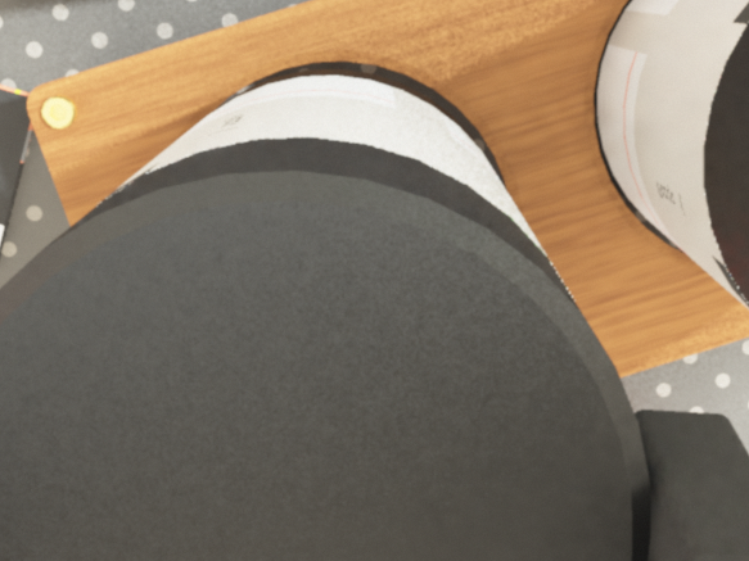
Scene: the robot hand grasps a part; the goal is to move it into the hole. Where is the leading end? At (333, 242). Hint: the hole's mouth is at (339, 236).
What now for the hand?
It's lined up and straight, so push it straight in.

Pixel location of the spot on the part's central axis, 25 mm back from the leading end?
(327, 277)

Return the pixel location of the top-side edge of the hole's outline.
(336, 61)

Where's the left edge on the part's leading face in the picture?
(167, 245)

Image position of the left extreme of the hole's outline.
(161, 239)

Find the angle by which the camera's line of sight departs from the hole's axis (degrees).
12

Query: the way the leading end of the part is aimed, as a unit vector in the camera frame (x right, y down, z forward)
[-0.07, -0.16, 0.98]

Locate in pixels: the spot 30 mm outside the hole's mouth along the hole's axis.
(332, 276)

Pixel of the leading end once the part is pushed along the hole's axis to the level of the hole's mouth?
(335, 231)

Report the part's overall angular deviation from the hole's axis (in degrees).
0
